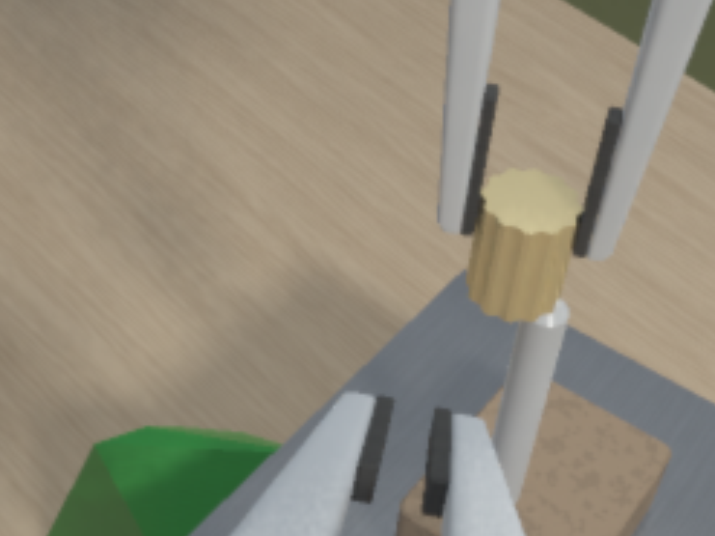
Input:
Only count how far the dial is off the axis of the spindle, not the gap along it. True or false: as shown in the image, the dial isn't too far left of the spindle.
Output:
False
